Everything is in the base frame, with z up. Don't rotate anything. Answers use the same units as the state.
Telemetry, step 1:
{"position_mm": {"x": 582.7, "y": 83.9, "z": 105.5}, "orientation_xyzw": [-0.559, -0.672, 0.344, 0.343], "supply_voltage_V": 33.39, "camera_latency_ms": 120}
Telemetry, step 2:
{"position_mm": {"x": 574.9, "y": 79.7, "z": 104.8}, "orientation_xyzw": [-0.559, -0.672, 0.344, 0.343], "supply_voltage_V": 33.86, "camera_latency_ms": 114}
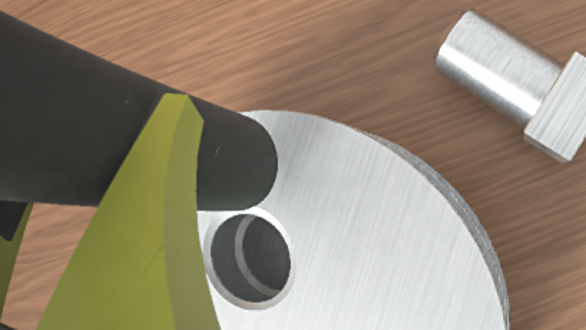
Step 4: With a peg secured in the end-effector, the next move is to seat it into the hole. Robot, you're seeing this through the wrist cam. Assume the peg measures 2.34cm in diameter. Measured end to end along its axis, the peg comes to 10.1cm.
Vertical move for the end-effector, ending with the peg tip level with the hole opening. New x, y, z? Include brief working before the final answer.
Now at {"x": 574.9, "y": 79.7, "z": 104.8}
Move by {"x": 0.0, "y": 0.0, "z": -14.2}
x: 574.9 + 0.0 = 574.9
y: 79.7 + 0.0 = 79.7
z: 104.8 - 14.2 = 90.6
Answer: {"x": 574.9, "y": 79.7, "z": 90.6}

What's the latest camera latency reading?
114 ms

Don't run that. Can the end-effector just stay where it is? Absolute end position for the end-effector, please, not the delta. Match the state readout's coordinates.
{"x": 574.9, "y": 79.7, "z": 104.8}
